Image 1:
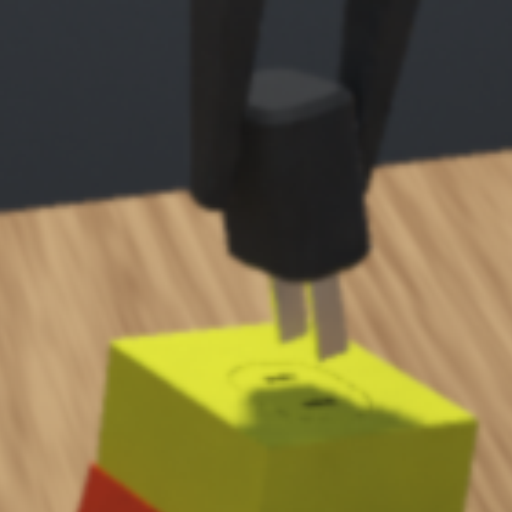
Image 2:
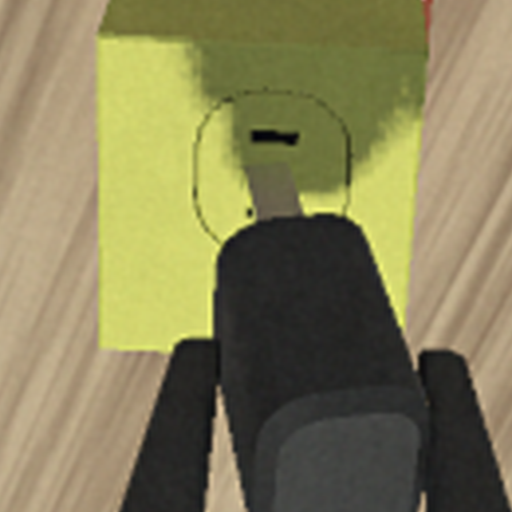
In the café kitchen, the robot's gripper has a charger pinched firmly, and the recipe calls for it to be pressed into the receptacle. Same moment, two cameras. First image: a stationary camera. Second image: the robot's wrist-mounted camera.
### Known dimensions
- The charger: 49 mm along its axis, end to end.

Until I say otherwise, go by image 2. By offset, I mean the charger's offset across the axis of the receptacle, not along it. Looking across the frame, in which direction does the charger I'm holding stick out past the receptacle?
To the left.
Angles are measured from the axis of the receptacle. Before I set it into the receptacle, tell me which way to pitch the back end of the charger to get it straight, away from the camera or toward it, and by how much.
Toward the camera by 7°
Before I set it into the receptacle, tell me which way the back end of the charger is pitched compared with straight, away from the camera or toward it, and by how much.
Away from the camera by 7°
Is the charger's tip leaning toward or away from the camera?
It's leaning toward the camera.
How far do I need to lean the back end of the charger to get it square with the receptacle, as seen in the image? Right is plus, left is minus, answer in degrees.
-14°
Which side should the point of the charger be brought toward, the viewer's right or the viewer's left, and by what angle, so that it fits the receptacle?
The viewer's right, 14°
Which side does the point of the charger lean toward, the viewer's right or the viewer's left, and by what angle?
The viewer's left, 14°
